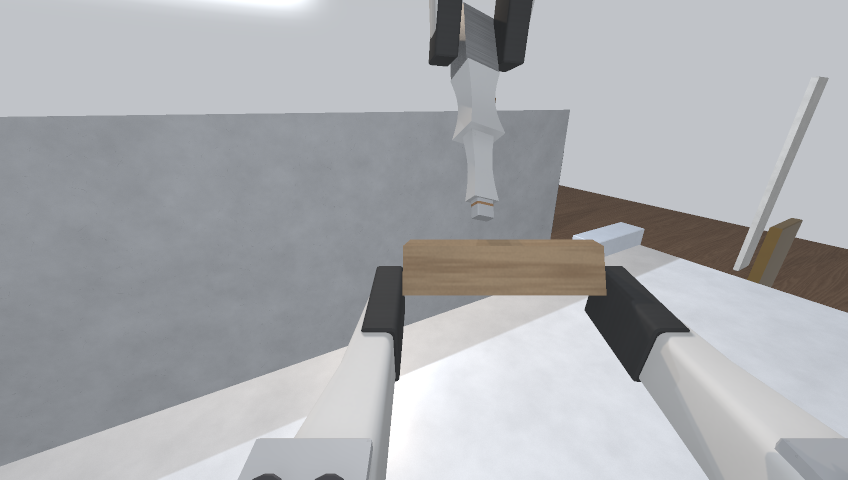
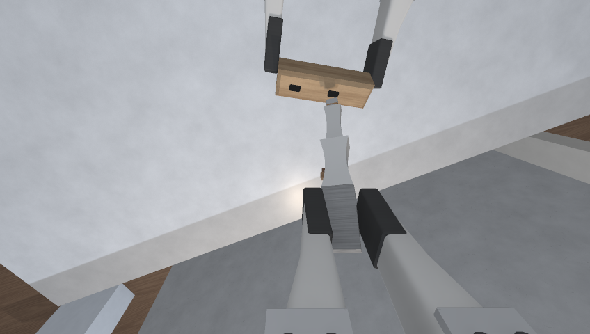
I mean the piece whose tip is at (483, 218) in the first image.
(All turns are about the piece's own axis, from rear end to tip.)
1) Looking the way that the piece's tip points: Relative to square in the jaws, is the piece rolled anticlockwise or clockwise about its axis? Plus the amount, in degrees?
anticlockwise, 19°

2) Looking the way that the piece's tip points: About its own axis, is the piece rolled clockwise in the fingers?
no

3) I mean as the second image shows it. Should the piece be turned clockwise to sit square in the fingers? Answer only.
yes

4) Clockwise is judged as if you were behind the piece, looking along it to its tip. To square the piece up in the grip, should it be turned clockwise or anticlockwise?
clockwise
